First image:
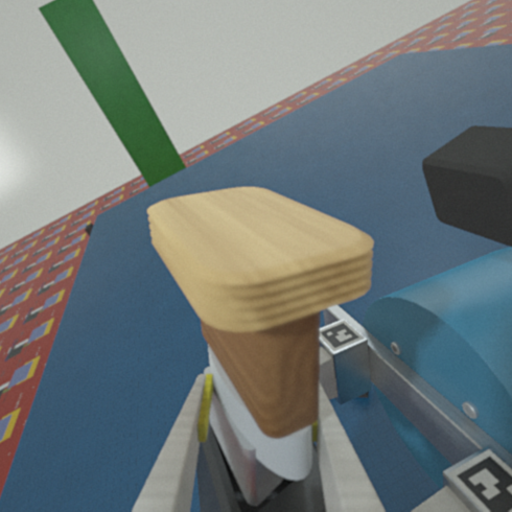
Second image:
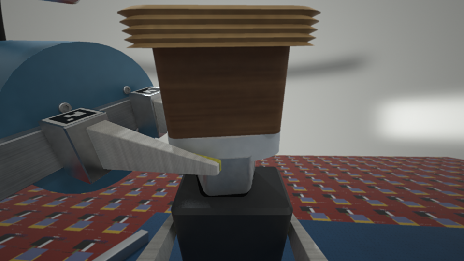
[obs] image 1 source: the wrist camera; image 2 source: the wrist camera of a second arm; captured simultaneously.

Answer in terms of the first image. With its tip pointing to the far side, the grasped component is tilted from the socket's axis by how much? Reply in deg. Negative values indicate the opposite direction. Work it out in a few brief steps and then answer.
Tip at (256, 446)
50 mm back along its center line: (247, 298)
If it were straight, that would be at (253, 295)
The difference has a component of 2.4 px to the near side
At about 1.95 px/mm, that's 2.4 / 1.95 = 1.2 mm
Its back end leans asin(1.2 / 50) = 1° that way, so its tip points to the far side
Final answer: 1
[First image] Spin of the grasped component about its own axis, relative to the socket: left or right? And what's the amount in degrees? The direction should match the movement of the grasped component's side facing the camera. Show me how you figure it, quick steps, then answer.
Across its tip, its midline runs from (228, 459) to (283, 434)
Matched to the socket, that would run from (227, 457) to (285, 436)
So it's rolled about 5° right
Final answer: Right, 5 degrees
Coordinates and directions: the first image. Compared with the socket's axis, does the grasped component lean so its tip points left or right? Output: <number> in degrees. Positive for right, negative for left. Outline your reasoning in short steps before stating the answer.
Tip at (256, 446)
50 mm back along its center line: (247, 298)
If it were straight, that would be at (253, 295)
The difference has a component of 6.3 px left
At about 3.98 px/mm, that's 6.3 / 3.98 = 1.6 mm
Its back end leans asin(1.6 / 50) = 2° that way, so its tip points right
Final answer: 2
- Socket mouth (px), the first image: (257, 451)
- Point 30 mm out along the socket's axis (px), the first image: (255, 366)
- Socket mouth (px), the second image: (224, 181)
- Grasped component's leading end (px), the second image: (226, 181)
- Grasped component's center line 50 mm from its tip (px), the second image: (223, 80)
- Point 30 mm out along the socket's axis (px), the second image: (223, 129)
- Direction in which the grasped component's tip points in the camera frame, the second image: [0.01, 0.91, 0.42]
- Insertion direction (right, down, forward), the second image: [0.00, 0.89, 0.46]
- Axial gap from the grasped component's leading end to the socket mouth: 0.6 mm
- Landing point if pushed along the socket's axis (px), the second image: (226, 182)
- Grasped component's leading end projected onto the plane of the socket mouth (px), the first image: (256, 448)
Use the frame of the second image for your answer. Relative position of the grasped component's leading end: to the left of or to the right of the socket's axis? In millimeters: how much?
Right, 1.0 mm
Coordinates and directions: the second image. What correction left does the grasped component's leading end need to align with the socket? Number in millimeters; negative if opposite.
1.0
